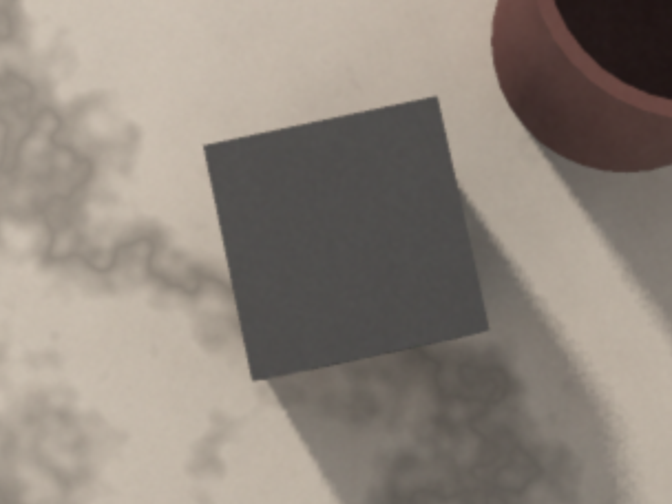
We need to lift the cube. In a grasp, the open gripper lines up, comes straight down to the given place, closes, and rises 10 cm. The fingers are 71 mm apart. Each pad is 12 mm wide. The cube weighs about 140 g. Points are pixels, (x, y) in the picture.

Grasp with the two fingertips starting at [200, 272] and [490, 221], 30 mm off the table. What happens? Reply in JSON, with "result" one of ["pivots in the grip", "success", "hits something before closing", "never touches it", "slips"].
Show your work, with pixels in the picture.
Way in: clear.
The fingers overlap it by 24 mm from their tips.
Width at the pads: 54 mm
Once gripped, the pads press on it head-on.
Weight: about 140 g
Center of mass: [345, 247], 1 mm horizontally from the middle of where it's gripped
The pads can hold that.
Answer: {"result": "success"}
